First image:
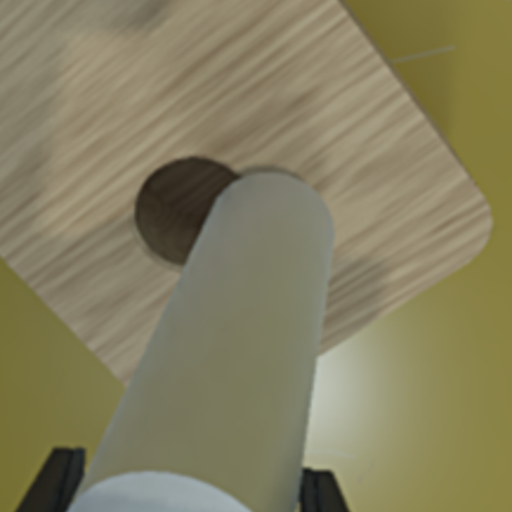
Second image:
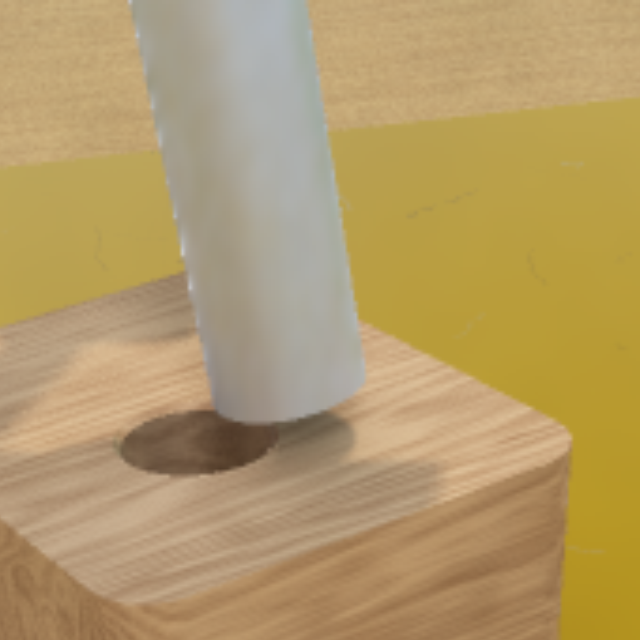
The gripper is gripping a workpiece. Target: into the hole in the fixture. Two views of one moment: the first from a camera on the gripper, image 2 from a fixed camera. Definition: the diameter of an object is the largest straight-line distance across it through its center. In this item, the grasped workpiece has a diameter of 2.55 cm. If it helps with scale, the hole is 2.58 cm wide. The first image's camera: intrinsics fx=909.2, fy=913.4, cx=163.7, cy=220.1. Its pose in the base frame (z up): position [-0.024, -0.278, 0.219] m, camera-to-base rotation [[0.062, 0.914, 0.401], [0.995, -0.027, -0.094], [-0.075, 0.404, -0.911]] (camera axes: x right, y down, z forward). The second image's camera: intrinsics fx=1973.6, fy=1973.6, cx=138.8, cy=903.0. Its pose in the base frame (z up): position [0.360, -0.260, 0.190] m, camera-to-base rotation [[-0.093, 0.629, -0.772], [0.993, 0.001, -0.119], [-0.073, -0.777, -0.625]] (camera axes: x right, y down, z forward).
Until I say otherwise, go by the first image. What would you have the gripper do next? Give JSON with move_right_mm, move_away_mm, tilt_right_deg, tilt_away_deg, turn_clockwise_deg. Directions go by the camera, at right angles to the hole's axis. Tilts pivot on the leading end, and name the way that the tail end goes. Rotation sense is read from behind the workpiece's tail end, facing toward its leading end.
{"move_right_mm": -16.0, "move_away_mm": 0.4, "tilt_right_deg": 9, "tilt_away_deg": 1, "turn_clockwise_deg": 0}
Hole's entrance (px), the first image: (193, 216)
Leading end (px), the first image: (270, 232)
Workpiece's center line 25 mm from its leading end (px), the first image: (254, 287)
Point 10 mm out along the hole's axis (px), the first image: (191, 235)
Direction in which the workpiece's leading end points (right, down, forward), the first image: [0.22, -0.38, 0.90]
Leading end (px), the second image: (289, 388)
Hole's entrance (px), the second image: (195, 437)
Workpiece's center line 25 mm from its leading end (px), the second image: (261, 239)
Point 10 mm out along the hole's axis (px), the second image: (192, 381)
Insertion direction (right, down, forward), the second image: [0.07, 0.78, 0.62]
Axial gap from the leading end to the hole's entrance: 8.4 mm
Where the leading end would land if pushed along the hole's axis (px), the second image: (290, 435)
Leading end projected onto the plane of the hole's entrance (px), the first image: (269, 215)

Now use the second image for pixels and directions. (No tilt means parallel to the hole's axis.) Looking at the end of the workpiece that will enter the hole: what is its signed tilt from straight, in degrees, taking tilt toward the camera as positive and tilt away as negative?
2.2°

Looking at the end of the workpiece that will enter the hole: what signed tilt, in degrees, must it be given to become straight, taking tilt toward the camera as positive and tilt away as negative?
-2.2°
